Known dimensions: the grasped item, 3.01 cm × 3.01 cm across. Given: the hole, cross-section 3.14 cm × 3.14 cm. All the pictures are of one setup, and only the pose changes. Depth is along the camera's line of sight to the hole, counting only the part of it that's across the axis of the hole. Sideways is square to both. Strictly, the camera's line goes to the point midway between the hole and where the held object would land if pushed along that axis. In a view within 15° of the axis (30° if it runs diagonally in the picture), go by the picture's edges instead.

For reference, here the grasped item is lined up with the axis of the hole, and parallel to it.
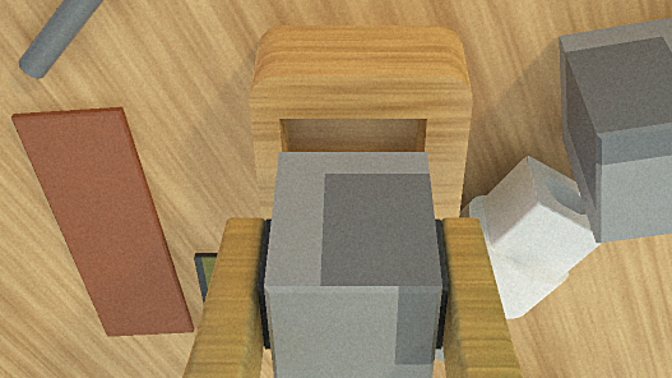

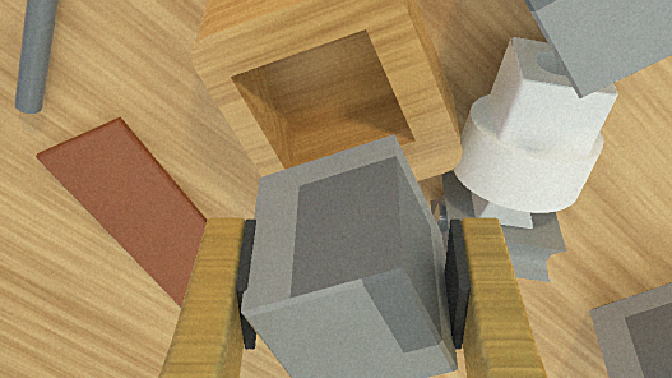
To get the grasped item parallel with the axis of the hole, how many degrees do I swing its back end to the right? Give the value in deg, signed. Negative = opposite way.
0
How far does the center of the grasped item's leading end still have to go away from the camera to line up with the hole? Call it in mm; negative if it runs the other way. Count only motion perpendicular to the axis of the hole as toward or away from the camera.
-12

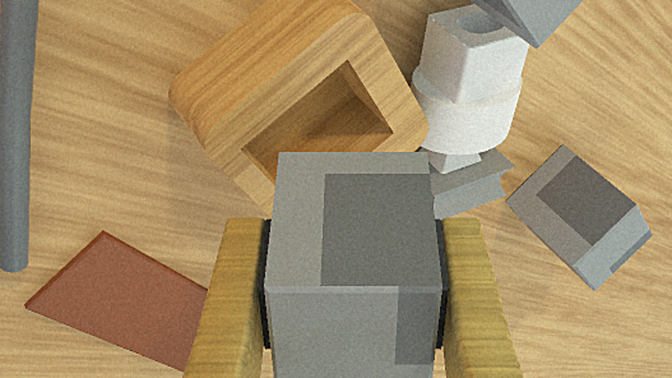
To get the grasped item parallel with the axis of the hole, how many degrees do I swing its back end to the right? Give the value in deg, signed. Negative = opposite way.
26
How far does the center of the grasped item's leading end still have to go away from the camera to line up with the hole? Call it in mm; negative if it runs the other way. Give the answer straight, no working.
5

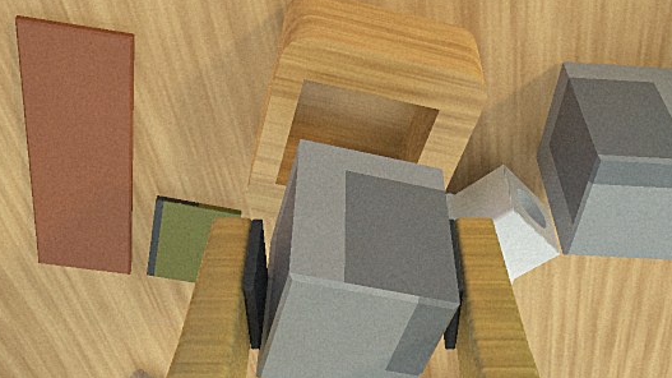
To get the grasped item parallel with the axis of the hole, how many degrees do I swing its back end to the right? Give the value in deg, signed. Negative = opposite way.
0
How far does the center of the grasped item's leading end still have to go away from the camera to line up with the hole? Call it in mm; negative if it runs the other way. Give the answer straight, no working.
0
